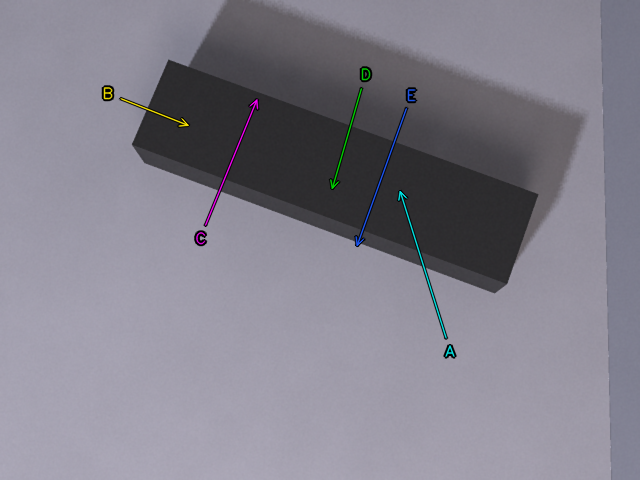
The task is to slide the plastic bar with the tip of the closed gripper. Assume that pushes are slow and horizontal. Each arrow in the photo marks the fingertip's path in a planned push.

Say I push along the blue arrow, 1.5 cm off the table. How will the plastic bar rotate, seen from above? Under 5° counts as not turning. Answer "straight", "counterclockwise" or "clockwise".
clockwise
